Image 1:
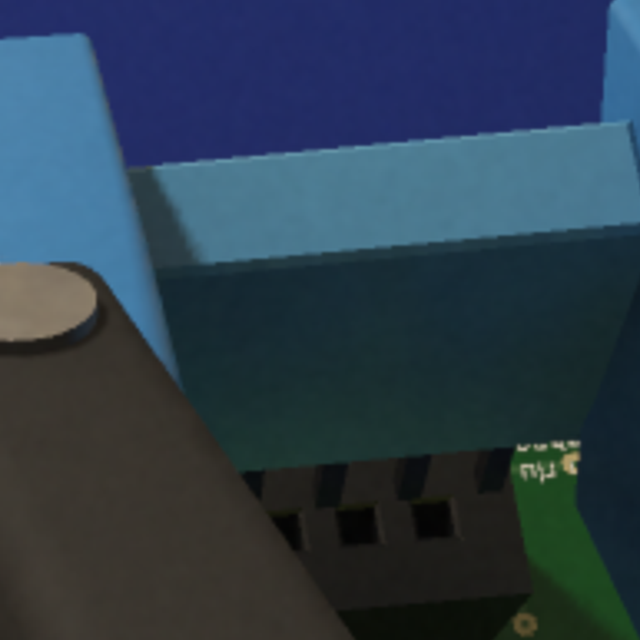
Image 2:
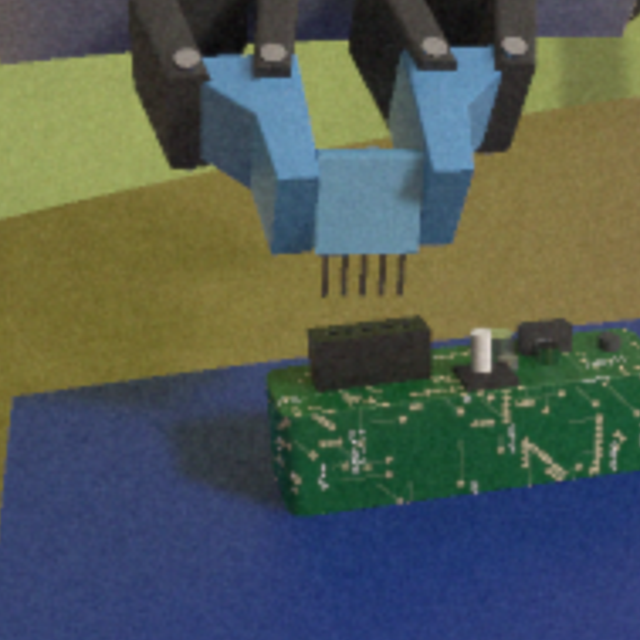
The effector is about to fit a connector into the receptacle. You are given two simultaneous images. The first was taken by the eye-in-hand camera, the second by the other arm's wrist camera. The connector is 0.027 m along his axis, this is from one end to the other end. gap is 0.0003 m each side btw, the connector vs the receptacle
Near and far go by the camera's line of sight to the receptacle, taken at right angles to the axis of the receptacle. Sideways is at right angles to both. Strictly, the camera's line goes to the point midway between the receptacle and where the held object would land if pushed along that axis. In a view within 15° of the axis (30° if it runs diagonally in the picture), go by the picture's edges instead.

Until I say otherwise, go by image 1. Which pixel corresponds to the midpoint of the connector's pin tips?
(326, 496)
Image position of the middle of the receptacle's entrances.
(284, 531)
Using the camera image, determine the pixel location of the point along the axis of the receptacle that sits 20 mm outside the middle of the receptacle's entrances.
(365, 380)
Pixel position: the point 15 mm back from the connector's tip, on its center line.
(353, 348)
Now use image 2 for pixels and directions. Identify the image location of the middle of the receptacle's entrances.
(368, 328)
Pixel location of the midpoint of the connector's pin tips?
(362, 295)
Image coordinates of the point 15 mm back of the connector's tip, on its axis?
(366, 218)
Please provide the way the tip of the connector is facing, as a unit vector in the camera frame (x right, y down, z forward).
[0.00, 0.83, 0.56]
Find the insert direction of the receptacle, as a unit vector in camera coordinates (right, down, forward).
[0.10, 0.87, 0.49]
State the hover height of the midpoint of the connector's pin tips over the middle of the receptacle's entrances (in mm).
6.4 mm
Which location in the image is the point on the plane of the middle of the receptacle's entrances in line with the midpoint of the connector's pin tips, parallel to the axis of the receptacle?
(363, 328)
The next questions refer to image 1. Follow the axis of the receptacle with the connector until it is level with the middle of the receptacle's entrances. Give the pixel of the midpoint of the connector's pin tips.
(301, 540)
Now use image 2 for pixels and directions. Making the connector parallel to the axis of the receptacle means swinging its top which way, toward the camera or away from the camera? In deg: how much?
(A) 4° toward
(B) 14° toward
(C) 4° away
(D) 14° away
C
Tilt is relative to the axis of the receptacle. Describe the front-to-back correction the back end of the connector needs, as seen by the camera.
Leaning away from the camera
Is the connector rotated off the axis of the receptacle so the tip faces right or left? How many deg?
Left, 6°
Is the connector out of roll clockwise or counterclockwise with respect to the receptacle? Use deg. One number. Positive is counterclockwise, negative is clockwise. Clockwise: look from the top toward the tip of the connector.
-1
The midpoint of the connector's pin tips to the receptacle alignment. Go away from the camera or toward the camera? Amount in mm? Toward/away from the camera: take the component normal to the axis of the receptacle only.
Toward, 0.3 mm
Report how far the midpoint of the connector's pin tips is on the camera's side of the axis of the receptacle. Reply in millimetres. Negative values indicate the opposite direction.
-0.3
